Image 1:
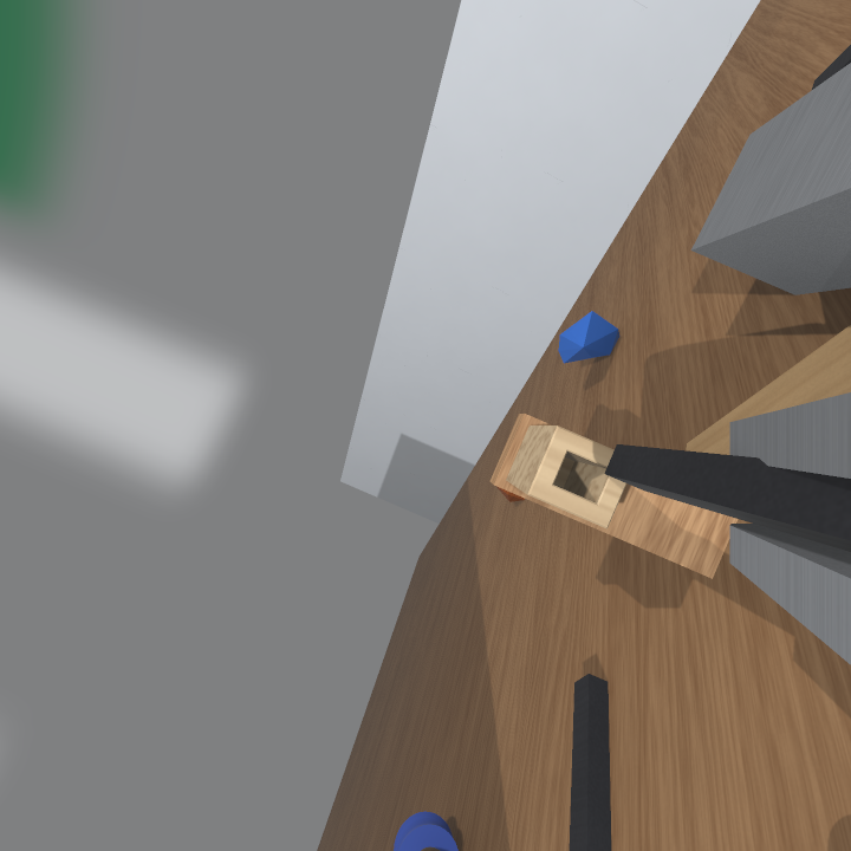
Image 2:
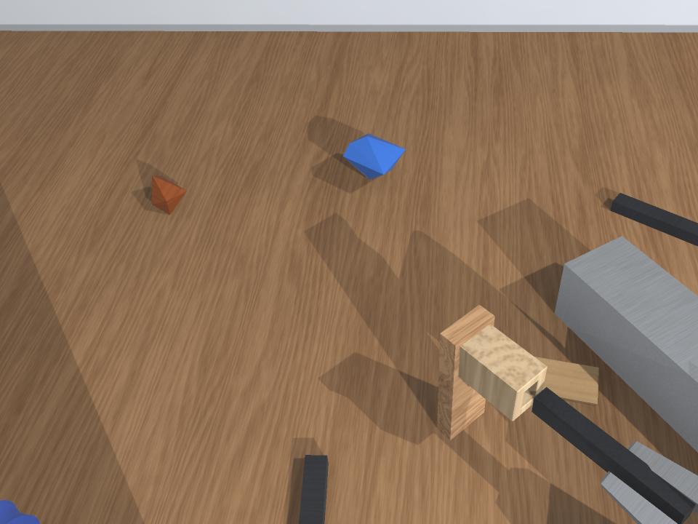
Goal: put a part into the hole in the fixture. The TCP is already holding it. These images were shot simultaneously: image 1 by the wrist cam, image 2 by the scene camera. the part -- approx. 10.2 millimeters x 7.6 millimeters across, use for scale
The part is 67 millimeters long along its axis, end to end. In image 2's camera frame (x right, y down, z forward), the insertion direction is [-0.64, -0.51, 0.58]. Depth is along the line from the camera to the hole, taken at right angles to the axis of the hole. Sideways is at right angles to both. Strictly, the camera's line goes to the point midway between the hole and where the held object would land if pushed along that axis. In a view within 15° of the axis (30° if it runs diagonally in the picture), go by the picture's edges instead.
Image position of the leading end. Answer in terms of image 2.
(538, 399)
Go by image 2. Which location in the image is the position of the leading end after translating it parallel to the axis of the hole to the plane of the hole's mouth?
(538, 398)
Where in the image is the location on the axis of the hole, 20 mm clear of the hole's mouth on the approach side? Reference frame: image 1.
(617, 488)
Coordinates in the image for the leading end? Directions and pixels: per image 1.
(630, 467)
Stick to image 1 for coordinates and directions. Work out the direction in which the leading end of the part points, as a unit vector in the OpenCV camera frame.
[0.00, 0.00, 1.00]
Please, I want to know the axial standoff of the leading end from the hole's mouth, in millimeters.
0
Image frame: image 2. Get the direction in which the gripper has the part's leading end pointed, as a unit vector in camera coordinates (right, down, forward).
[-0.64, -0.51, 0.58]
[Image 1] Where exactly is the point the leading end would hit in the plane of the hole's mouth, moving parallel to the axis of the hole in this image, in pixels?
(630, 467)
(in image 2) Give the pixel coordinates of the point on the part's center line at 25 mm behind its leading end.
(589, 439)
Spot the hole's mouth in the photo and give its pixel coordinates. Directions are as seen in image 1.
(582, 477)
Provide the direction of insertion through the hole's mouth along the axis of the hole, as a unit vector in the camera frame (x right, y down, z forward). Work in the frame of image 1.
[0.00, 0.00, 1.00]
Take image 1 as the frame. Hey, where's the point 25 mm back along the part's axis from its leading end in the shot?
(690, 479)
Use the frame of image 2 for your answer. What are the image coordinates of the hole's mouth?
(530, 394)
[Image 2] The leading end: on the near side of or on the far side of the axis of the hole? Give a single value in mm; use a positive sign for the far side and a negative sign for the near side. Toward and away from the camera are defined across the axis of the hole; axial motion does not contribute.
11
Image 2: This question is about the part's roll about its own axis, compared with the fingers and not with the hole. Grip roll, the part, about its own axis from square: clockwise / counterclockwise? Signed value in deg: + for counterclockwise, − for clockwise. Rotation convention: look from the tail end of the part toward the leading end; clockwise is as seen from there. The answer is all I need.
-23
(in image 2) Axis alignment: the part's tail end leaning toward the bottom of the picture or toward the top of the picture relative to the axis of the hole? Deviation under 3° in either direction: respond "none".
none
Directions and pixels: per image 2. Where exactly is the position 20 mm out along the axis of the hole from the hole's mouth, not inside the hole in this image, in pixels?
(571, 426)
